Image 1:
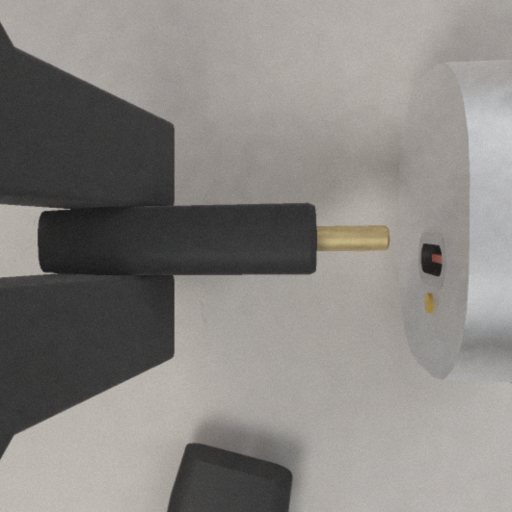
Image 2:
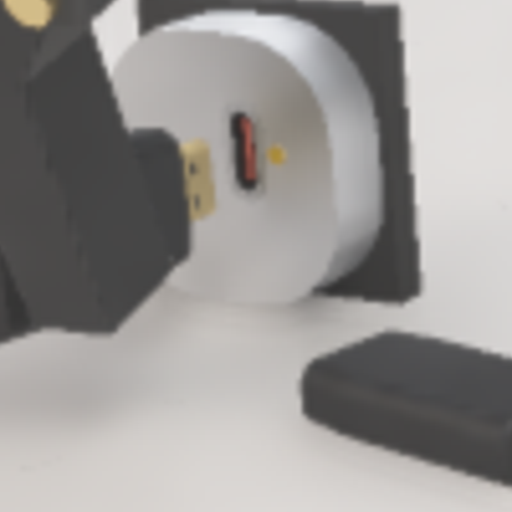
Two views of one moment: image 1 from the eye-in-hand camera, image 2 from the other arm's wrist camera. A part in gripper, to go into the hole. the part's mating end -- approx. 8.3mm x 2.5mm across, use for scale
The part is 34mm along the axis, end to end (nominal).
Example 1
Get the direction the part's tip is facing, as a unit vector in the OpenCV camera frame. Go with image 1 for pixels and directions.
[0.98, -0.01, -0.20]

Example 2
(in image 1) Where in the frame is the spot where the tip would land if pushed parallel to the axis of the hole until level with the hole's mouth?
(427, 238)

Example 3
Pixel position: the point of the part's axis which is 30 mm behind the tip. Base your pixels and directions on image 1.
(95, 241)

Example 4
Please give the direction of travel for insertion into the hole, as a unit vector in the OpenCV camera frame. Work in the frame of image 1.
[0.98, 0.00, -0.19]

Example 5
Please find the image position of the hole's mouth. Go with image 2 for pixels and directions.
(244, 151)

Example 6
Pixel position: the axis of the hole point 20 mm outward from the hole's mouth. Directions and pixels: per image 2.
(119, 204)

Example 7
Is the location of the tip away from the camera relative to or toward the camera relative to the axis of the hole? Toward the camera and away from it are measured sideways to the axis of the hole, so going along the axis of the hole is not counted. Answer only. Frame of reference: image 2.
away

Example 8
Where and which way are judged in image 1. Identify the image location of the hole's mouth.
(431, 259)

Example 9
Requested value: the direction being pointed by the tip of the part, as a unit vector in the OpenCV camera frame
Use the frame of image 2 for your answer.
[0.45, -0.25, 0.85]

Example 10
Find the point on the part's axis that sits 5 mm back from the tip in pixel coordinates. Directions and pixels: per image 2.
(174, 189)

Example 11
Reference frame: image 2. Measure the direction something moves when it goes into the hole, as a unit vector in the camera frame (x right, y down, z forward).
[0.46, -0.24, 0.85]

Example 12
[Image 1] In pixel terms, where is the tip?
(383, 238)

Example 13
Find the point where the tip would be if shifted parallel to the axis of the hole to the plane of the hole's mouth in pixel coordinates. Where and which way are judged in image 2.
(230, 165)

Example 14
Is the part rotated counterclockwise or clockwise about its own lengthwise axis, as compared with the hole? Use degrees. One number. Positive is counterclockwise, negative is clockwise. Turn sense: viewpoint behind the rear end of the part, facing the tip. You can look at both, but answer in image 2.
1.5

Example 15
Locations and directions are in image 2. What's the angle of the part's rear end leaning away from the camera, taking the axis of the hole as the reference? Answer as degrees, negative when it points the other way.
-0.5

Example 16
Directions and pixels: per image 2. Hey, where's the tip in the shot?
(205, 175)

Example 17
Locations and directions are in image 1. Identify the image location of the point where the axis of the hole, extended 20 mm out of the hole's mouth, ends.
(225, 258)

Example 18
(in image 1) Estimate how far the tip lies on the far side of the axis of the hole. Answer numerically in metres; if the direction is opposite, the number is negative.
0.002

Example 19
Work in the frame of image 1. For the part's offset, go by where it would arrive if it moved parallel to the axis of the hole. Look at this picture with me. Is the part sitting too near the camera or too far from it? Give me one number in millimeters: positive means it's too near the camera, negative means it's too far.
-2 mm
